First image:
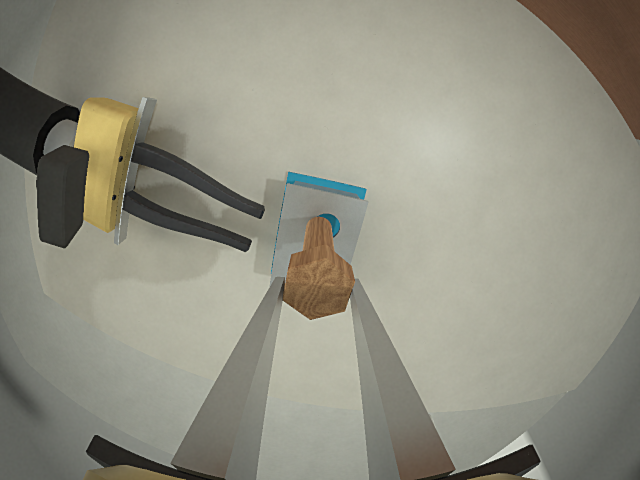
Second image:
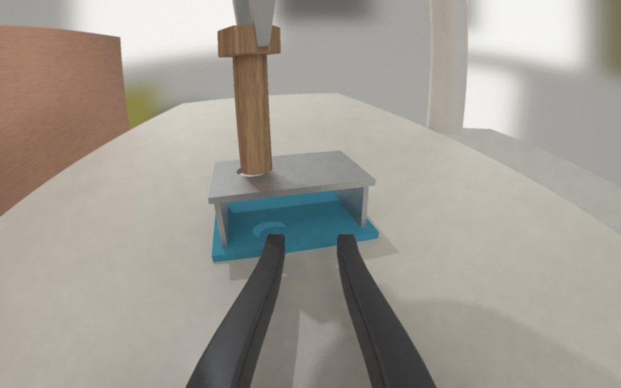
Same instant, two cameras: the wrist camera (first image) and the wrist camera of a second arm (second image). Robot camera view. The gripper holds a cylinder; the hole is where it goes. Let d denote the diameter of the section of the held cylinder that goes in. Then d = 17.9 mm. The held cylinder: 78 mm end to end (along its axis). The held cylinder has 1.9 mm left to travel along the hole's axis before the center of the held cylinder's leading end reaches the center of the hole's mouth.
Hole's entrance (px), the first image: (326, 226)
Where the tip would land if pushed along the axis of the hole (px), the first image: (318, 228)
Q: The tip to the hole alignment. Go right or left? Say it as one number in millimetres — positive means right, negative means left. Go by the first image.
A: +5.2
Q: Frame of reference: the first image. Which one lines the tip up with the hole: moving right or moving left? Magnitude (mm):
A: Right, 5.2 mm
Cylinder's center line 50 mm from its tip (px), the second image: (250, 79)
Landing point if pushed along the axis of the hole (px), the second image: (257, 172)
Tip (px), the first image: (318, 229)
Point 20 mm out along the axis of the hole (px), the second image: (250, 136)
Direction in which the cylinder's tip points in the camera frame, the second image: [0.01, 0.91, 0.41]
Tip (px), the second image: (256, 169)
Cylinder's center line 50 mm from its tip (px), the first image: (318, 262)
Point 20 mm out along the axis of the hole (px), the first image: (326, 237)
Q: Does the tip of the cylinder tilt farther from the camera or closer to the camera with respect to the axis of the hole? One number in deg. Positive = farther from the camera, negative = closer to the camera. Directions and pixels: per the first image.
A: 0
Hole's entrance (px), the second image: (253, 170)
